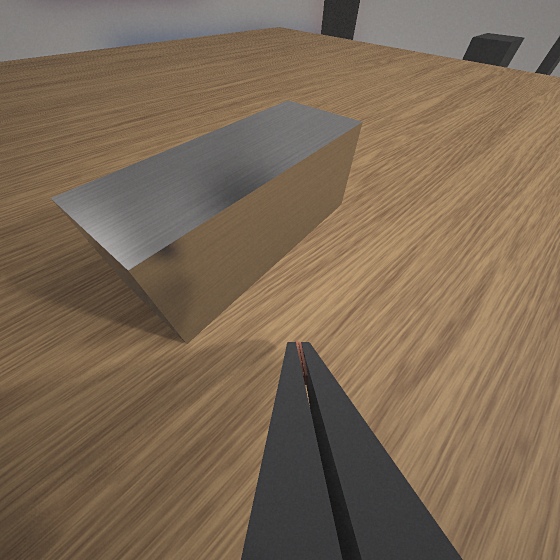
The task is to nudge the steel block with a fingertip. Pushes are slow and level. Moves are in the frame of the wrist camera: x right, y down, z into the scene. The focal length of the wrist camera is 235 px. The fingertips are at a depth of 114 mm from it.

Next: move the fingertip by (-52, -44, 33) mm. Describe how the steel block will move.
It slides, and turns clockwise by about 15° (seen from above).

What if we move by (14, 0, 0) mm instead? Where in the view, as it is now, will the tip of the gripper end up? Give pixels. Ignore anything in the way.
(326, 345)

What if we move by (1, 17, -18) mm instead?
(305, 399)
